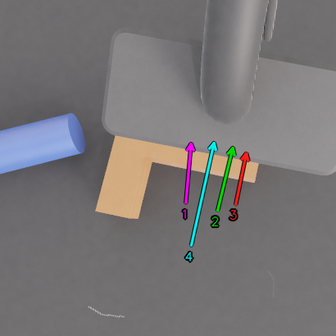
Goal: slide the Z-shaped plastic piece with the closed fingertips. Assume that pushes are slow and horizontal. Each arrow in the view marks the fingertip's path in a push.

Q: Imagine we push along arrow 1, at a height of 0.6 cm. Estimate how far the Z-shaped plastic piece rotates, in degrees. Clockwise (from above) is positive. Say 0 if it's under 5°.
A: 0
